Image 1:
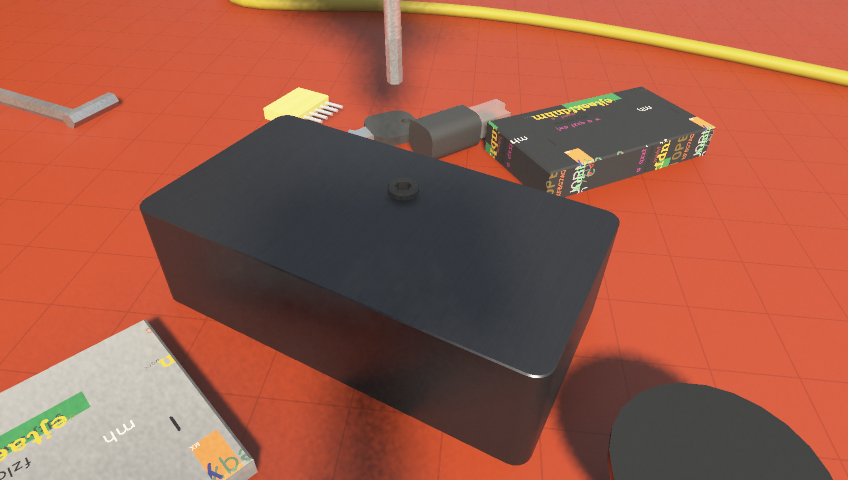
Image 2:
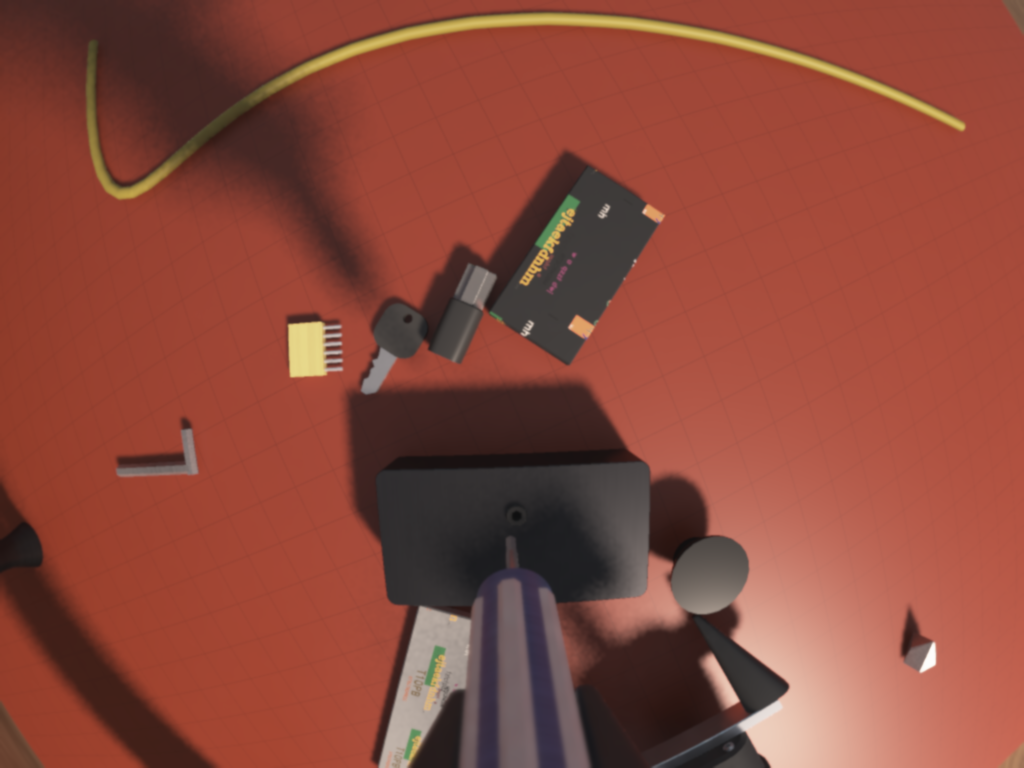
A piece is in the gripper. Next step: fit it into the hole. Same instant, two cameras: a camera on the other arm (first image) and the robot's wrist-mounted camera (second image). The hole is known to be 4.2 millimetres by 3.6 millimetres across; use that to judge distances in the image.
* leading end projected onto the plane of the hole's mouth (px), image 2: x=510, y=516
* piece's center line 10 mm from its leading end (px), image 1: x=393, y=36
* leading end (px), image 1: x=394, y=81
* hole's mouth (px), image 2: x=516, y=516
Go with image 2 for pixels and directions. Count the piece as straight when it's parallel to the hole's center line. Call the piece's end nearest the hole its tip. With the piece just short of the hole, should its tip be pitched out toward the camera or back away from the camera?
Back away from the camera
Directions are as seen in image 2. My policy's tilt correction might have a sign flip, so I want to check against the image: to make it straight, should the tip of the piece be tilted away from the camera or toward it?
The tip should be tilted away from the camera.
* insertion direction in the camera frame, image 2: [0.00, -0.03, 1.00]
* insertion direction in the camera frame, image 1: [-0.02, 0.77, 0.64]
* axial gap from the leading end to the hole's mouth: 25.6 mm
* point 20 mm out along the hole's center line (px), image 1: x=403, y=108
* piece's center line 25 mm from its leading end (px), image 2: x=513, y=579
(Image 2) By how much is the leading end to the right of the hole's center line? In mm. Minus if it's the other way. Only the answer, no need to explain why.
-2.0
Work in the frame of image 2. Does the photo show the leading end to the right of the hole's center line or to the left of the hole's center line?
left
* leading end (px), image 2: x=510, y=540
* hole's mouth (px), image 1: x=403, y=185
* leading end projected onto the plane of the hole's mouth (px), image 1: x=395, y=183
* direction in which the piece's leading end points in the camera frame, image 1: [0.00, 0.71, 0.70]
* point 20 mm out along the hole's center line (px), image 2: x=517, y=534
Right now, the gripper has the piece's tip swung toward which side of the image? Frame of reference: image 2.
Left
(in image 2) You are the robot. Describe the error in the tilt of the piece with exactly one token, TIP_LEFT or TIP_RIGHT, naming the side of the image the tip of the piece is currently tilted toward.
TIP_LEFT
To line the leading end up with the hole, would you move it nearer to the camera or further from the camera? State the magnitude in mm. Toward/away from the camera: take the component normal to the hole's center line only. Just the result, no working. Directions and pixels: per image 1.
1.0 mm nearer
